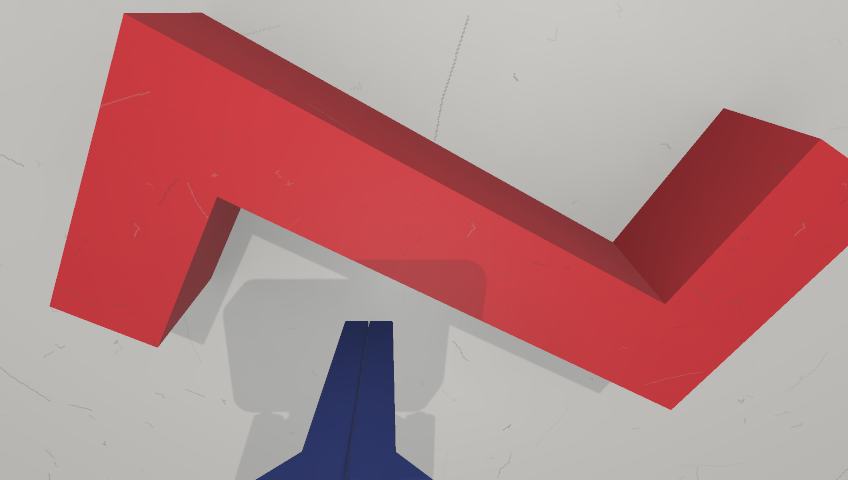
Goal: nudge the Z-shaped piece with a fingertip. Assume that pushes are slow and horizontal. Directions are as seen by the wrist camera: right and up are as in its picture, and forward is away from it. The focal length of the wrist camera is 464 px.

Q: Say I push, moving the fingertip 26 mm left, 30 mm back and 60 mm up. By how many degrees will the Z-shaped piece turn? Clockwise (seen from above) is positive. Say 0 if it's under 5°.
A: 23

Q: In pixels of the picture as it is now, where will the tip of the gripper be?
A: (186, 31)

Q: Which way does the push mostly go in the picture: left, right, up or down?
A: up

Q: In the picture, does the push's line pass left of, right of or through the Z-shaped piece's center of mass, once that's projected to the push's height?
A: Left of it

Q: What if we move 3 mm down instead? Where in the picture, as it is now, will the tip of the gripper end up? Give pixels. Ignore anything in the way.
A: (370, 371)

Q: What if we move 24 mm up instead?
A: (370, 252)

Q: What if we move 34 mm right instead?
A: (520, 358)
